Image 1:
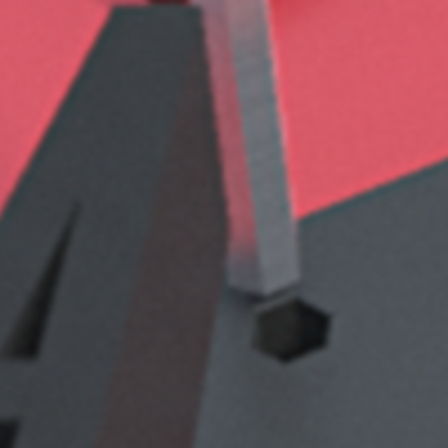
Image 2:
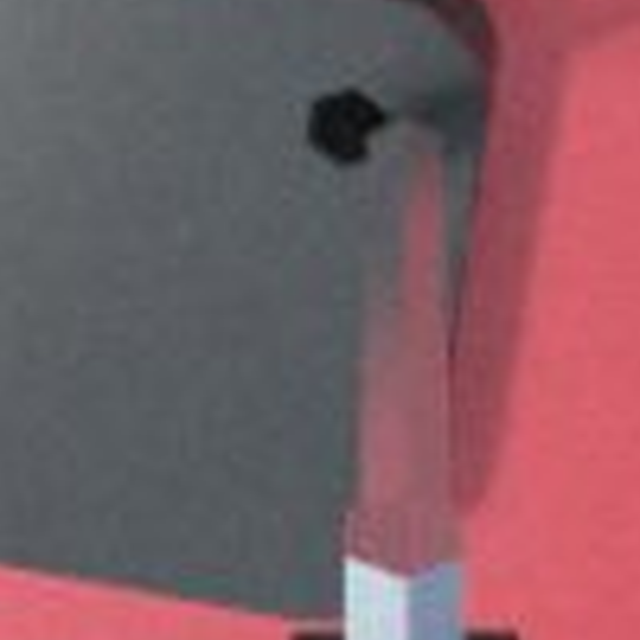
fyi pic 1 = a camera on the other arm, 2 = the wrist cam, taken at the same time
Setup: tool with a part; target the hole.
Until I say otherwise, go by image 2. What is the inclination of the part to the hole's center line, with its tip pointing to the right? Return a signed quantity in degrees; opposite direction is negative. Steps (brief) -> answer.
Tip at x=404, y=150
50 mm back along its center line: x=404, y=552
If it were straight, that would be at x=298, y=509
The difference has a component of 115.1 px to the right
At about 15.41 px/mm, that's 115.1 / 15.41 = 7.5 mm
Its back end leans asin(7.5 / 50) = 9° that way, so its tip points to the left
Answer: -9
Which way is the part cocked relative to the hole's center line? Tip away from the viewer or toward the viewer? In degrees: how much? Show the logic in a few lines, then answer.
If it were straight, the part would be seen about 29° from end-on
It's seen about 31° from end-on
Its back end leans 31 - 29 = 2° away from the viewer, so its tip points toward the viewer
Answer: 2° toward
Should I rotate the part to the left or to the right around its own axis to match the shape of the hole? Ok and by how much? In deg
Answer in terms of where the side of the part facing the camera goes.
7° right
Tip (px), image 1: x=265, y=272
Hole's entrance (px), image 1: x=290, y=327
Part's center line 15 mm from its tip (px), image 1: x=247, y=135
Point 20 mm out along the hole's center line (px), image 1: x=270, y=169
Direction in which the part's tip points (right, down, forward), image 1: [0.02, 0.86, 0.52]
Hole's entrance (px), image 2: x=349, y=129
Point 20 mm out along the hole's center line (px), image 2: x=307, y=251
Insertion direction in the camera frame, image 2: [0.14, -0.51, 0.85]
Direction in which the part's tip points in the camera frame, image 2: [0.00, -0.56, 0.83]
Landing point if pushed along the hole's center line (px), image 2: x=408, y=139
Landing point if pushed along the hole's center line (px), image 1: x=267, y=287
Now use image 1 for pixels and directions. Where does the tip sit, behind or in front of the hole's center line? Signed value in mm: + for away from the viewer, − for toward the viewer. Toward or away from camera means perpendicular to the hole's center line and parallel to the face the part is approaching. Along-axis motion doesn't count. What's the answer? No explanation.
4.7
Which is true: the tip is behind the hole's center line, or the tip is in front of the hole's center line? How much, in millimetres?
4.7 mm behind
